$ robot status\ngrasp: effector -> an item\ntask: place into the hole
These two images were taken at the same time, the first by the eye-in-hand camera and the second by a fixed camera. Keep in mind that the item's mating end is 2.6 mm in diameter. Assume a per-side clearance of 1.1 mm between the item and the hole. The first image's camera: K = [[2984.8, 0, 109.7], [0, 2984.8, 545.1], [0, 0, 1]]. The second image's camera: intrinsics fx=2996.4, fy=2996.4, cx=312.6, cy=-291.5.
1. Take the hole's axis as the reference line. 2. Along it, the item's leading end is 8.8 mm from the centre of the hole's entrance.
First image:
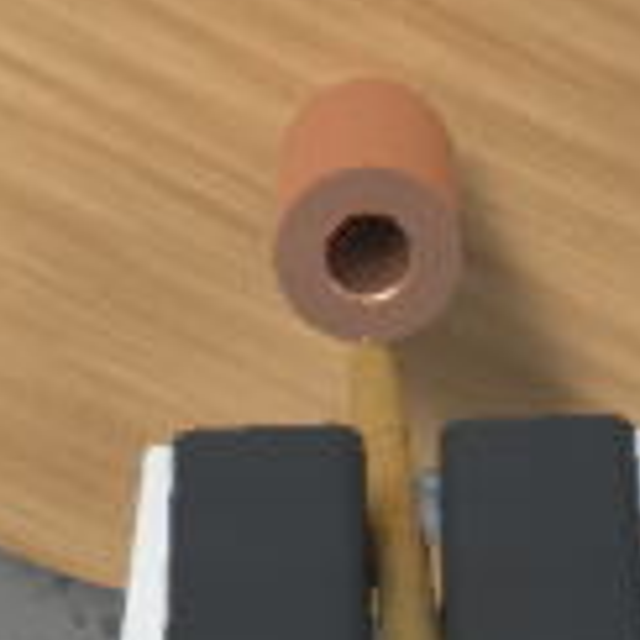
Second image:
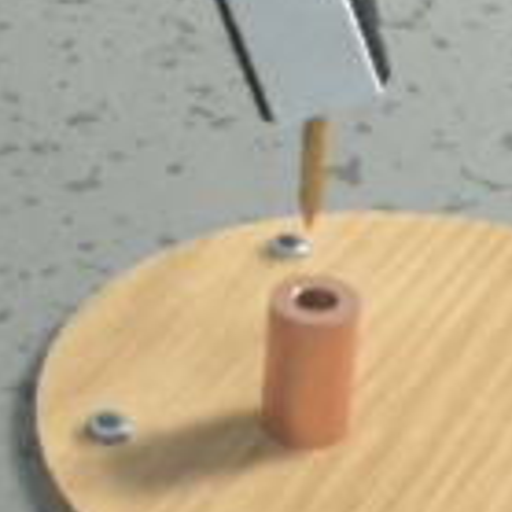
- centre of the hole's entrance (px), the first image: [367, 256]
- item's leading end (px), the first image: [367, 339]
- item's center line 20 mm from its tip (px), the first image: [392, 506]
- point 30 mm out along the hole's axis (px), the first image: [369, 481]
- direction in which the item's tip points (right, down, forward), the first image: [0.02, -0.45, 0.89]
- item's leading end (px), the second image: [308, 229]
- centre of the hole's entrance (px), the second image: [315, 298]
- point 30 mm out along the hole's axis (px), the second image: [335, 59]
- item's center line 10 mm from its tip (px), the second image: [313, 152]
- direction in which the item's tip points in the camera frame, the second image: [-0.05, 0.91, 0.41]
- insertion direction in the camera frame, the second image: [-0.07, 0.93, 0.36]
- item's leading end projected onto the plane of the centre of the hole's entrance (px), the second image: [302, 298]
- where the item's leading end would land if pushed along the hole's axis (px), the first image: [367, 280]
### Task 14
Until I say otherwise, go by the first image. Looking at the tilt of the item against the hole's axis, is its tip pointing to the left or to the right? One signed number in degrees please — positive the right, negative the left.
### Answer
-3
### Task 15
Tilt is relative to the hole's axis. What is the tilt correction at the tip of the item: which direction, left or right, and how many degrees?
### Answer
Right, 3°
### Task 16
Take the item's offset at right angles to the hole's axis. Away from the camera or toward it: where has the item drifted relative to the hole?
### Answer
Away from it
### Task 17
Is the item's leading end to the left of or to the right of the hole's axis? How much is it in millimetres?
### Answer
0.0 mm
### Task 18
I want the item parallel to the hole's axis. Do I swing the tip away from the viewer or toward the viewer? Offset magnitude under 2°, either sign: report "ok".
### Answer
ok
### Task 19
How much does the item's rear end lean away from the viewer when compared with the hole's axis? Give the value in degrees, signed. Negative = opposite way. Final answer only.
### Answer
+1
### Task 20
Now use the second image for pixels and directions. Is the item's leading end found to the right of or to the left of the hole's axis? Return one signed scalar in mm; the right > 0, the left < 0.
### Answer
-1.4
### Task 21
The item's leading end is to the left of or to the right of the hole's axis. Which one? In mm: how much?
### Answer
1.4 mm left
